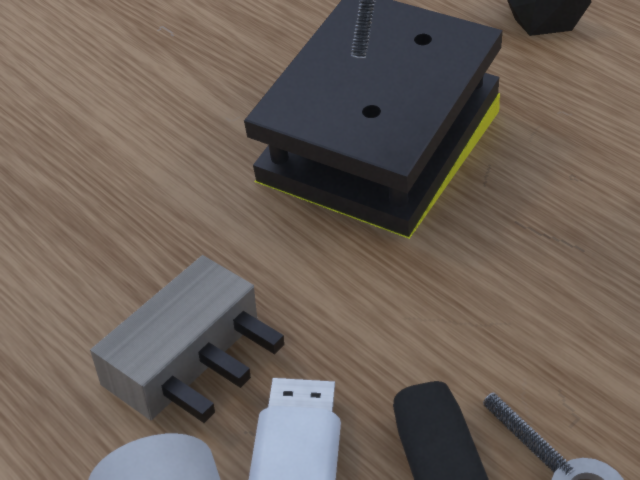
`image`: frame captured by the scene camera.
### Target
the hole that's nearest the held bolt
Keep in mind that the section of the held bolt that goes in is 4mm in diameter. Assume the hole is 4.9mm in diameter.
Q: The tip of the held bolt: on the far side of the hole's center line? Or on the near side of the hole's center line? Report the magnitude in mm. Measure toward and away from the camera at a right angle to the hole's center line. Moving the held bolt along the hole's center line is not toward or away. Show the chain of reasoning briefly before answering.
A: Tip at (358, 56), hole at (371, 111)
Gap along the axis ≈ 21.8 mm
Pushed straight in, it lands at (363, 121)
Its miss has a component of 9.1 px to the near side
Scale that way ≈ 2.71 px/mm
Offset = 9.1 / 2.71 = 3.4 mm
Answer: Near side, 3.4 mm
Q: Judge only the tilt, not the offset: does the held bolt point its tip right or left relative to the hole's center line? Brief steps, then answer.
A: Tip at (358, 56)
10 mm back along its center line: (365, 15)
If it were straight, that would be at (355, 24)
The difference has a component of 9.9 px right
At about 4.23 px/mm, that's 9.9 / 4.23 = 2.3 mm
Its tail end leans asin(2.3 / 10) = 13° that way, so its tip points left
Answer: Left
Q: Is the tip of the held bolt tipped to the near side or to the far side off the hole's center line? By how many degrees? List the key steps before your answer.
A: If it were straight, the held bolt would be seen about 49° from end-on
It's seen about 81° from end-on
Its tail end leans 81 - 49 = 32° to the far side, so its tip points to the near side
Answer: Near side, 32 degrees
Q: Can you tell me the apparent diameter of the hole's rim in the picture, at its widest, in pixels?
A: 19 px
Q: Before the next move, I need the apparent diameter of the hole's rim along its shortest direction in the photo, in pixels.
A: 13 px
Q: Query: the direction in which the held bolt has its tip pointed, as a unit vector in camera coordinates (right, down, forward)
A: [-0.15, 0.93, 0.33]
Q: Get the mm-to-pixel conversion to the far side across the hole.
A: 2.7
